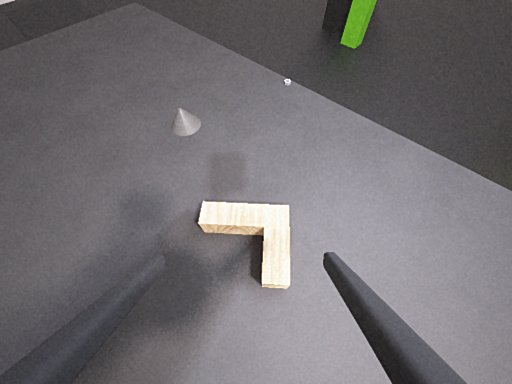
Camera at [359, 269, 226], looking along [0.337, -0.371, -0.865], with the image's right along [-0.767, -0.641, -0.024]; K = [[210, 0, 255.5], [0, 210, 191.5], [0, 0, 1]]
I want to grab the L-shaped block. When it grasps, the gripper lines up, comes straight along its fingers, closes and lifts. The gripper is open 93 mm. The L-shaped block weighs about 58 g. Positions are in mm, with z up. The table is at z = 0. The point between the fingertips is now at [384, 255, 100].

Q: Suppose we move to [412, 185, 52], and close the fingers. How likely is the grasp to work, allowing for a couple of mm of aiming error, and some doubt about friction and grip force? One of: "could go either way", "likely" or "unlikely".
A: unlikely

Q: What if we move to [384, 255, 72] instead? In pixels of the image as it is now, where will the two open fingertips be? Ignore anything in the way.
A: [180, 270] and [313, 268]

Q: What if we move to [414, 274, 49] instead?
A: [147, 270] and [262, 268]

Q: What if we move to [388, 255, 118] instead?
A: [146, 250] and [326, 247]
